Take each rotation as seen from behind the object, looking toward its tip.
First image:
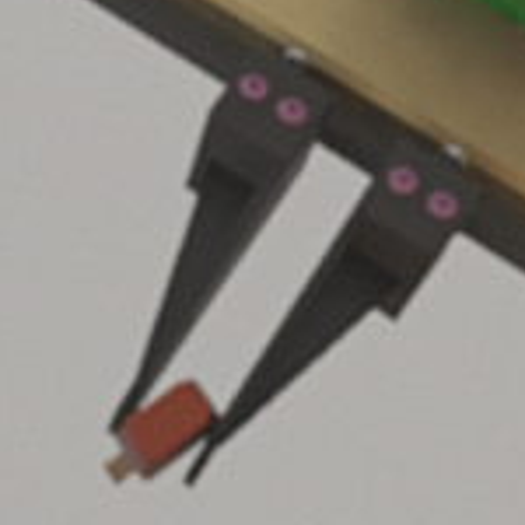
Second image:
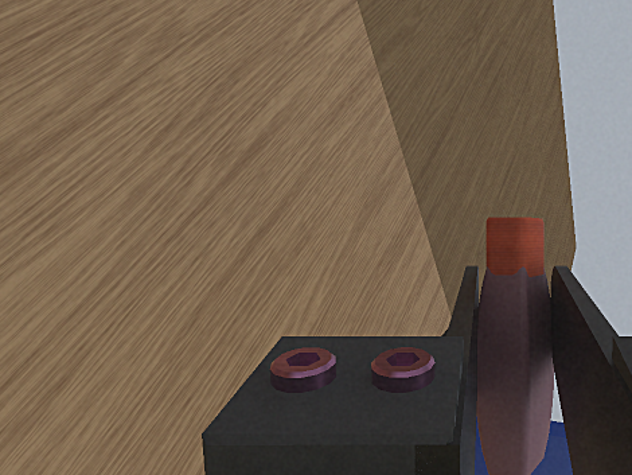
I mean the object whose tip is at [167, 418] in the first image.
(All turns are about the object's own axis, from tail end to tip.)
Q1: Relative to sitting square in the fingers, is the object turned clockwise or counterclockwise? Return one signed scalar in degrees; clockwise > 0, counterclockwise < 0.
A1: -21
